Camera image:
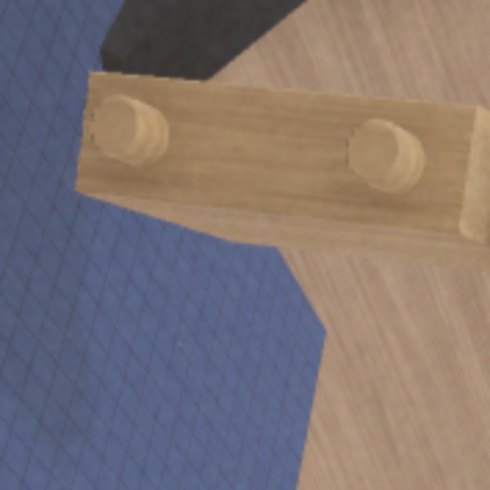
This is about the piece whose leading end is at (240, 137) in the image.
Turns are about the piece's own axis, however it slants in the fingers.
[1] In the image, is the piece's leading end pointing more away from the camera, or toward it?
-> Toward

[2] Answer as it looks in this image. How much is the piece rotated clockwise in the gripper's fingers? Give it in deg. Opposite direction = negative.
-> -14.6
